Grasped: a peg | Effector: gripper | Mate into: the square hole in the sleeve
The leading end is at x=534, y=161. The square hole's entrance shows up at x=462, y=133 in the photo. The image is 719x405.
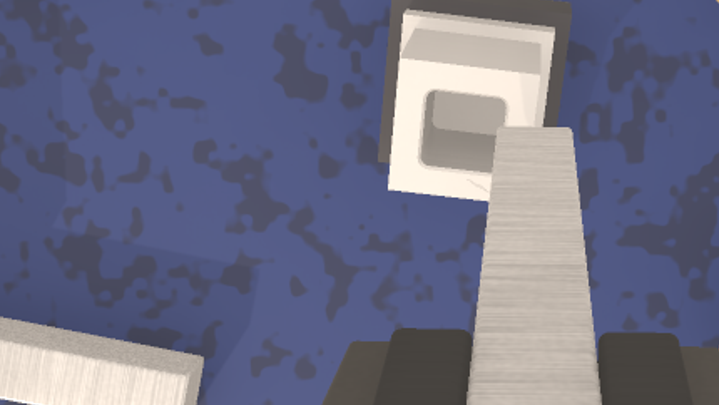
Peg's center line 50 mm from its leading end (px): x=533, y=331
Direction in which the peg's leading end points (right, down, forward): [-0.01, -0.27, 0.96]
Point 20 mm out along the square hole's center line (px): x=451, y=181
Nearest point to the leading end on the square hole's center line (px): x=457, y=157
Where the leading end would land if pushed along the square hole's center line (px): x=534, y=137
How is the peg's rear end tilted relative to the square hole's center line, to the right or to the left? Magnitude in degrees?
0°
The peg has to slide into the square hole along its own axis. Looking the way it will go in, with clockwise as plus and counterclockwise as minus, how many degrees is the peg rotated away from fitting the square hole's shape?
-6°
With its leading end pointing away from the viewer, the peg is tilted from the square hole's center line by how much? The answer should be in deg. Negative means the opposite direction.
1
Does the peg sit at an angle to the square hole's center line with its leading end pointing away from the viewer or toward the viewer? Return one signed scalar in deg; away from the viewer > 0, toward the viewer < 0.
1
